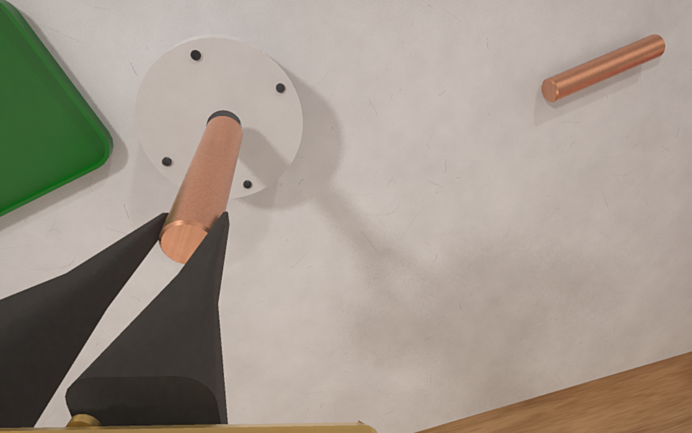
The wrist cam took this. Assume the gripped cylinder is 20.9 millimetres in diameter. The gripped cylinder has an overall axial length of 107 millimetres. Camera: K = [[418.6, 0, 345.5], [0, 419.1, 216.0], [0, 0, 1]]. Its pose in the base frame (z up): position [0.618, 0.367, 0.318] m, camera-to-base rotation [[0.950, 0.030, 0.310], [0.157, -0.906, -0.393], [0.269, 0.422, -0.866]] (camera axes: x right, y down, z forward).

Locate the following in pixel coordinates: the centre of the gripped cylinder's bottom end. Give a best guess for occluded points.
[224, 132]

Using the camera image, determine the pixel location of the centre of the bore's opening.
[224, 127]

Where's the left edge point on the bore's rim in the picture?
[206, 128]

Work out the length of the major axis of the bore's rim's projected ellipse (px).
36 px

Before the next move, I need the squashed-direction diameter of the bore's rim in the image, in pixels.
34 px

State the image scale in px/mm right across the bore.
1.7

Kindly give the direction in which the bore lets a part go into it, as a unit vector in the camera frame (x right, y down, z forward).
[-0.27, -0.42, 0.87]

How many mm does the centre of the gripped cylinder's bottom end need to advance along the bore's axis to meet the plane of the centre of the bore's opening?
Unclear when looking along the axis: probably 5 to 34 mm. A look from the side would settle it.

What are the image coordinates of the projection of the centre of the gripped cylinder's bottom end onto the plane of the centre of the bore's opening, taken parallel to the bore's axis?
[224, 126]

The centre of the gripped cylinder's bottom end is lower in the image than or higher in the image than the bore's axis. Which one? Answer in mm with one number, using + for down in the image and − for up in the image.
-1

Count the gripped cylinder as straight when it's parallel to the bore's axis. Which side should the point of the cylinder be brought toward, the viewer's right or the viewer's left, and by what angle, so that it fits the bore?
The viewer's left, 9°

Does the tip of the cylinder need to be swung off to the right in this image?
No.

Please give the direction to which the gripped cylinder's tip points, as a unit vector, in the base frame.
[0.13, 0.16, -0.98]

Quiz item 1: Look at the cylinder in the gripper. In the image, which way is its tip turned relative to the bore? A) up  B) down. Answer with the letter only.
A

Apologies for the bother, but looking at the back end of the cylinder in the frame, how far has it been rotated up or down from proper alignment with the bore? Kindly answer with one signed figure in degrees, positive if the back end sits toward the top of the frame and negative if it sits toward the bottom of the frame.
-8°

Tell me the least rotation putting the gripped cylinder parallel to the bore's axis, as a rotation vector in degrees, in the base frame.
[-9, 8, 0]

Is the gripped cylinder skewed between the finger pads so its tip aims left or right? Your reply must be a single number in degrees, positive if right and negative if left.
-6

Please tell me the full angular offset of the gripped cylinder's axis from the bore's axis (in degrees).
12°
